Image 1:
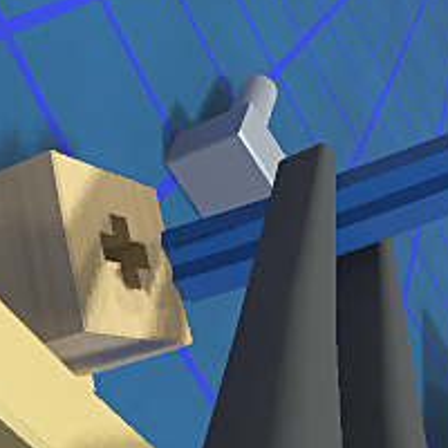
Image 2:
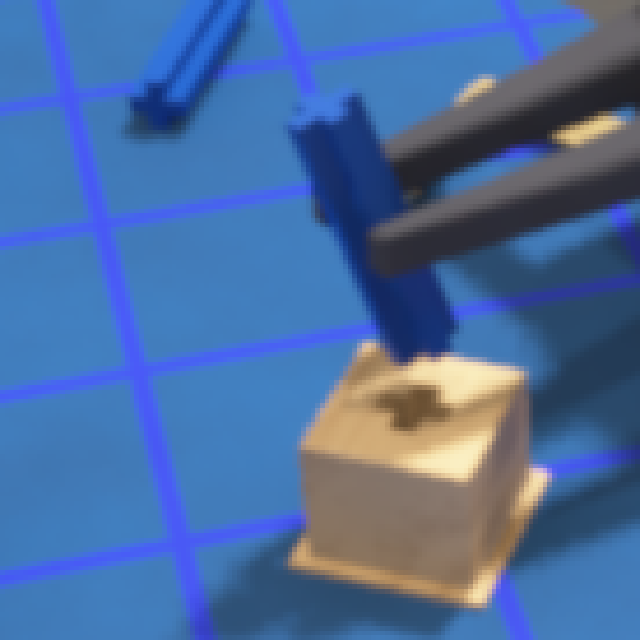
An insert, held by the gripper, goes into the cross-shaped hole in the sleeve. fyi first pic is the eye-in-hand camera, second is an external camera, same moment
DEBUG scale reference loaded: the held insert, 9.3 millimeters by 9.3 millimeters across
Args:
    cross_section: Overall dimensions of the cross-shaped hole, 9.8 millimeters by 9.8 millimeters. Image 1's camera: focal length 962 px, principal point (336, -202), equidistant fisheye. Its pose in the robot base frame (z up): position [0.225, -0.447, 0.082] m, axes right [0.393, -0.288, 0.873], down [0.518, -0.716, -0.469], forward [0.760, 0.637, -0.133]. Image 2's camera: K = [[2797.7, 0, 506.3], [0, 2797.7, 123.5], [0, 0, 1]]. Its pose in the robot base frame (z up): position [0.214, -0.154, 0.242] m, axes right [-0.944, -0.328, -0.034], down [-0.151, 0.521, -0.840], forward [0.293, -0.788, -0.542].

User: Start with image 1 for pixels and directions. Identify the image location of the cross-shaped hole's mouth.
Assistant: (125, 251)
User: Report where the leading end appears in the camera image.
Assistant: (175, 267)
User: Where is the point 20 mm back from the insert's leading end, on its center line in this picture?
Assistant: (335, 216)
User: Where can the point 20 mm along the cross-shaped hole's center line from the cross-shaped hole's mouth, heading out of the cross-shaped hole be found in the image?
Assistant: (264, 197)
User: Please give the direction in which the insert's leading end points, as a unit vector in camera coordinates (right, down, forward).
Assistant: [-0.94, 0.31, -0.13]
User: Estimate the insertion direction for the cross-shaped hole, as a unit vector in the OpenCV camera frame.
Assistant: [-0.87, 0.47, 0.13]
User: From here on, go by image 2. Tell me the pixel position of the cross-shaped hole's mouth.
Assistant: (414, 407)
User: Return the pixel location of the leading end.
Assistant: (426, 347)
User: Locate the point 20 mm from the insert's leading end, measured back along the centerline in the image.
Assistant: (370, 219)
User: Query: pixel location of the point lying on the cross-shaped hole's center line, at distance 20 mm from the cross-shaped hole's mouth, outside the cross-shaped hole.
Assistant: (405, 279)
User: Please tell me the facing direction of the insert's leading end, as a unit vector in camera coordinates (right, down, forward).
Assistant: [0.33, 0.83, 0.45]
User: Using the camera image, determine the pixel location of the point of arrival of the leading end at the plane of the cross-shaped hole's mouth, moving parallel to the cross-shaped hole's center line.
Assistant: (428, 387)
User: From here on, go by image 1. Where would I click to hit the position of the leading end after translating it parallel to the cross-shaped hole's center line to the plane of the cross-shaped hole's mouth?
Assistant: (130, 283)
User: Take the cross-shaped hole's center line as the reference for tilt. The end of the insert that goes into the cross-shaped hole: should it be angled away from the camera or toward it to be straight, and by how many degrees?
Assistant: Away from the camera, 18°
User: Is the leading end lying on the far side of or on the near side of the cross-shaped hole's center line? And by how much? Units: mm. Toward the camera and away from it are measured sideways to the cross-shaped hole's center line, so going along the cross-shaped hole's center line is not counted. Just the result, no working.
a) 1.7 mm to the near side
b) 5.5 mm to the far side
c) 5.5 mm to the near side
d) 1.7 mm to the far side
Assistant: a
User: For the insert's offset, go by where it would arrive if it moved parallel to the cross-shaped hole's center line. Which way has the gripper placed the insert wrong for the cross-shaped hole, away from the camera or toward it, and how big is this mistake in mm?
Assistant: Toward the camera, 1.7 mm.
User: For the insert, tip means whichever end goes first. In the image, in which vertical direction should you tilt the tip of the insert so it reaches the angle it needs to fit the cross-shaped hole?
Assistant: Down
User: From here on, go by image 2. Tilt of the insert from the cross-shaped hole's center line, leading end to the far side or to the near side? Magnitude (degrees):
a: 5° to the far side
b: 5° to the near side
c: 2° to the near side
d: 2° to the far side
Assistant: b
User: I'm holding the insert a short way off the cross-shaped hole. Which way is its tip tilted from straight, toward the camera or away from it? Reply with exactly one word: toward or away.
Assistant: toward
